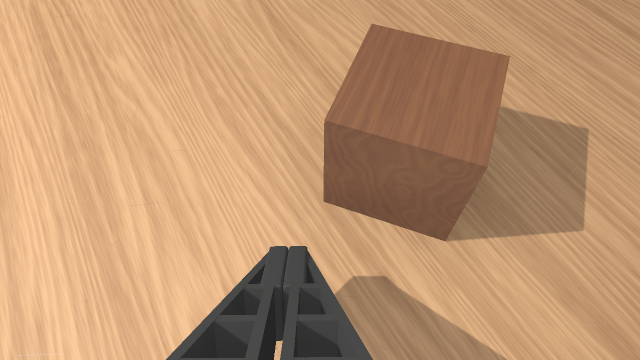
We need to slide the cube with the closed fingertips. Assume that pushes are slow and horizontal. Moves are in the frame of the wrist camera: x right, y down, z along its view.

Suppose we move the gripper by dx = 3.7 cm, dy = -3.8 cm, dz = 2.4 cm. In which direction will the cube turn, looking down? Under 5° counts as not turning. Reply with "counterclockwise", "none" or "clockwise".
none

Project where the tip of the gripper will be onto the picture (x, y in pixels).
(387, 161)
